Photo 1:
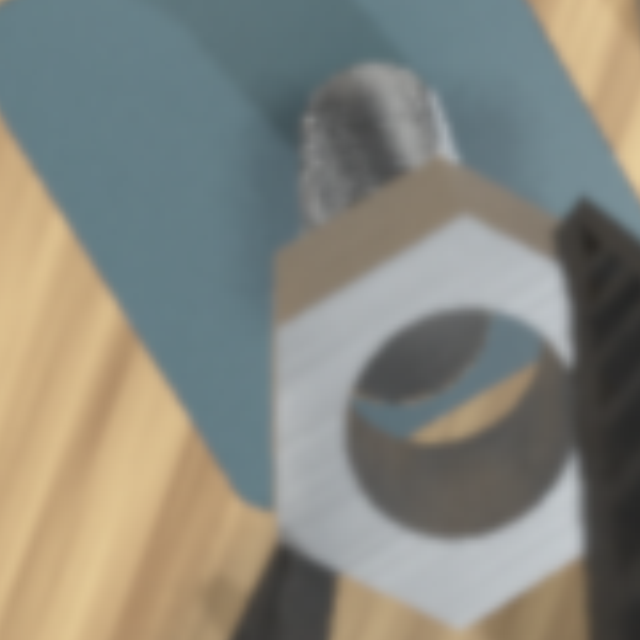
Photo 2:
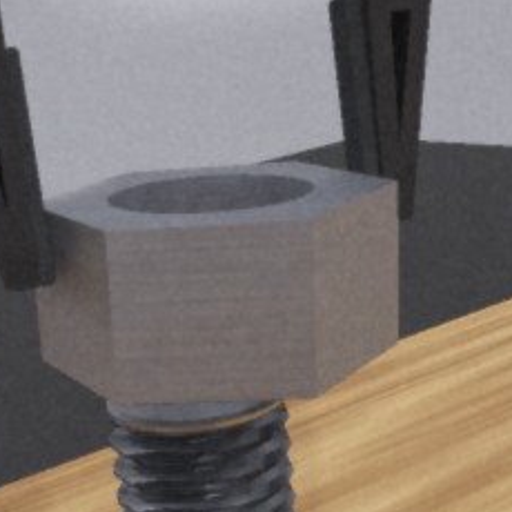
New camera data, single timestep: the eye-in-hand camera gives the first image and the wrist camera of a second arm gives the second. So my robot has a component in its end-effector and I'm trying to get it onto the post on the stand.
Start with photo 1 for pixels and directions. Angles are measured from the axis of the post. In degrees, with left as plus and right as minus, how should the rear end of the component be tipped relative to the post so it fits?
+2.3°

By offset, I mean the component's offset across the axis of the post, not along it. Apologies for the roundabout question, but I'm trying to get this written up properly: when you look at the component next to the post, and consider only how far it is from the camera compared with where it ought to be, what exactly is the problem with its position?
It's too far from the camera

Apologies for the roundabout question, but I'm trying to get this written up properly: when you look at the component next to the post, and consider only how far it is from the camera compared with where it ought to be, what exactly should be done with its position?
Move it closer to the camera

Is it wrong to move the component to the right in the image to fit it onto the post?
Yes

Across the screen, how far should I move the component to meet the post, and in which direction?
4 mm to the left

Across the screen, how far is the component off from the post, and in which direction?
4 mm to the right

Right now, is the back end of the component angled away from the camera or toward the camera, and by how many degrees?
Toward the camera, 1.6 degrees

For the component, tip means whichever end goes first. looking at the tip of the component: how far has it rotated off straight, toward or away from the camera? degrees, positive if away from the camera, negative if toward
+1.6°
